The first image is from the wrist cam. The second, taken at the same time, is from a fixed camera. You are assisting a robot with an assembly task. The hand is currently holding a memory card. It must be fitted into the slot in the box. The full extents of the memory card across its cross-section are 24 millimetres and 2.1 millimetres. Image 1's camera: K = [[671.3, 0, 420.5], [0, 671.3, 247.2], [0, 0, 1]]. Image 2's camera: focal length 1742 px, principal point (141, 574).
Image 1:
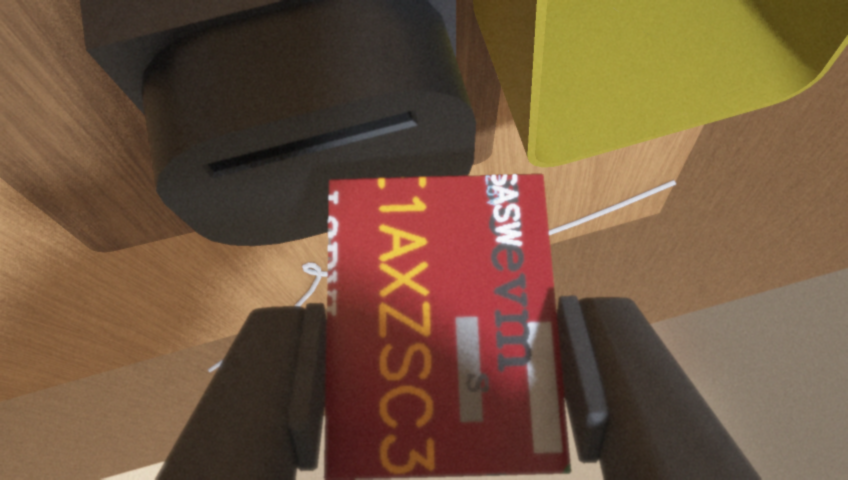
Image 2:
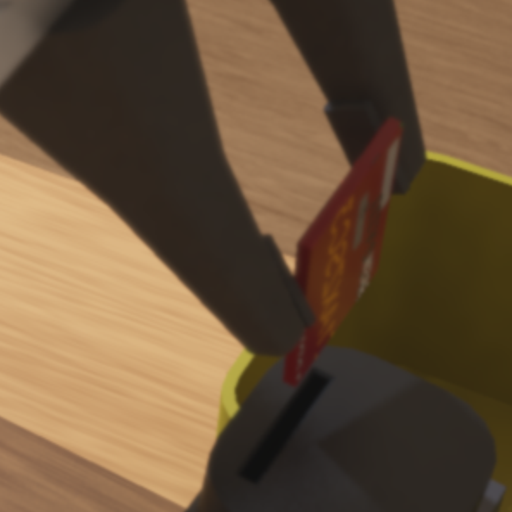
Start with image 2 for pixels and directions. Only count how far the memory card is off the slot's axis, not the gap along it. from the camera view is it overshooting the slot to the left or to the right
to the right
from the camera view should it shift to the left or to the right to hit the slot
to the left
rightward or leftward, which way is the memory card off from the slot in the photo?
rightward
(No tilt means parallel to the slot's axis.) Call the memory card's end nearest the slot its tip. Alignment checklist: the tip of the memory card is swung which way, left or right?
right
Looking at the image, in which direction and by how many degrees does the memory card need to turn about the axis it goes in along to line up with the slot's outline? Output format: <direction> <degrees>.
counterclockwise 2
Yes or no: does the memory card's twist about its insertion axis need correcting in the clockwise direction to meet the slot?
No
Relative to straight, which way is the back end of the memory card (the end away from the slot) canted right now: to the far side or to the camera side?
Camera side
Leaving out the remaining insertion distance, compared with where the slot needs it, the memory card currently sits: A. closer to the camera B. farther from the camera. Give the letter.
B
